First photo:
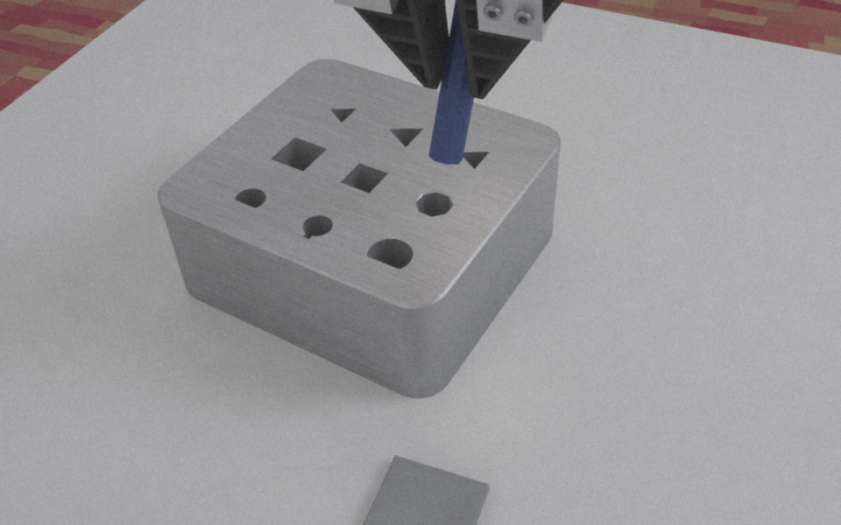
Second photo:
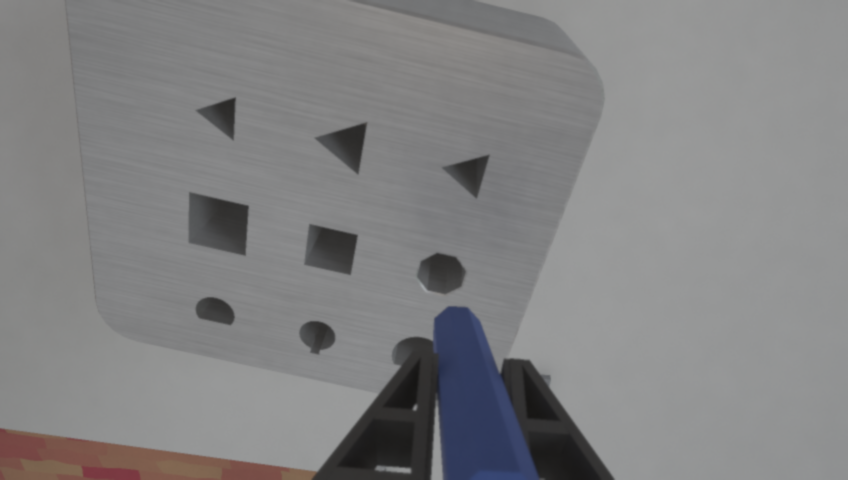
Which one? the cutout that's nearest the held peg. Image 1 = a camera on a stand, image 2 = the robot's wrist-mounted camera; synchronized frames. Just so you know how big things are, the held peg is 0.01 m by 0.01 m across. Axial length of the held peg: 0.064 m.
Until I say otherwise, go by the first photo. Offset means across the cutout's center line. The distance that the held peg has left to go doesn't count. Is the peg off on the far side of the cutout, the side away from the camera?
No
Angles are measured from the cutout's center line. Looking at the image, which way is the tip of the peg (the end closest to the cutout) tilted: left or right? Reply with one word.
left
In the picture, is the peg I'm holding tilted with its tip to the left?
Yes
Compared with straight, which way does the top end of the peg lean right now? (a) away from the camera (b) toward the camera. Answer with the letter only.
a
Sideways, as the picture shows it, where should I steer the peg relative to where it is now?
Further left
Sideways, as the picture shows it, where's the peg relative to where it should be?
Too far right
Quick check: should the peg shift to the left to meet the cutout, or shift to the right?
It should shift to the left.
